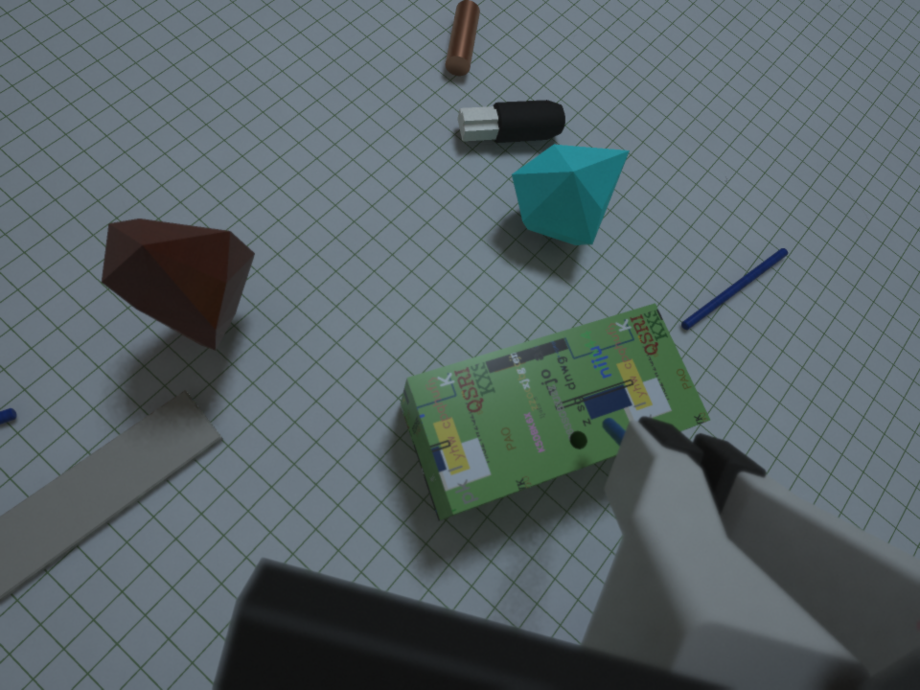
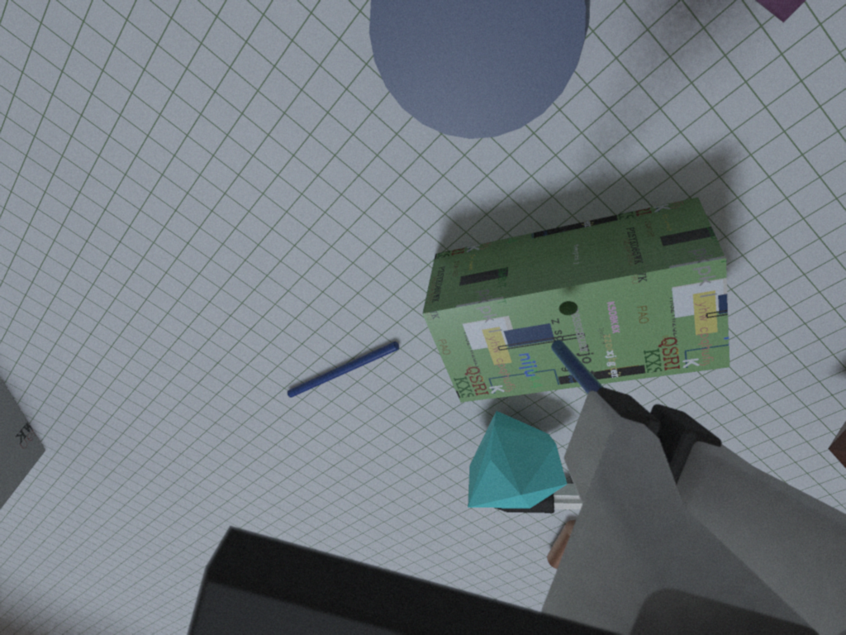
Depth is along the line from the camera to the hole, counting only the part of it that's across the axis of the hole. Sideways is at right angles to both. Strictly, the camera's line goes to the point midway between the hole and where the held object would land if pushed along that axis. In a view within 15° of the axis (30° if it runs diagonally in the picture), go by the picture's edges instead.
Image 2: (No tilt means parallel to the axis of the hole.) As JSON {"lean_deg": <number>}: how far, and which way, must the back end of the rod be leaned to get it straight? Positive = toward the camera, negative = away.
{"lean_deg": -22}
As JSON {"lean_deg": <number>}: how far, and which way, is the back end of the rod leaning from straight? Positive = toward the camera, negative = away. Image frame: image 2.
{"lean_deg": 22}
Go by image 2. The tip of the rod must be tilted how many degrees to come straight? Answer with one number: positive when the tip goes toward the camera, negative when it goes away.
+22°
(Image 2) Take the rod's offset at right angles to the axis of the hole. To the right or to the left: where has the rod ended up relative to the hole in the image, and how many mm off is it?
To the left, 3.9 mm
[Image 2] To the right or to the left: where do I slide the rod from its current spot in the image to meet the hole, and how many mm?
To the right, 3.9 mm
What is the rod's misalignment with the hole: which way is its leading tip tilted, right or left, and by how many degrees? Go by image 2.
Left, 15 degrees
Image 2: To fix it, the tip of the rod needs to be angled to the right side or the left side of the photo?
It needs to be angled to the right side.
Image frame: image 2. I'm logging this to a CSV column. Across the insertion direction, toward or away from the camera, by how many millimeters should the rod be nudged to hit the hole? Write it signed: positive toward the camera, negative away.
1.0
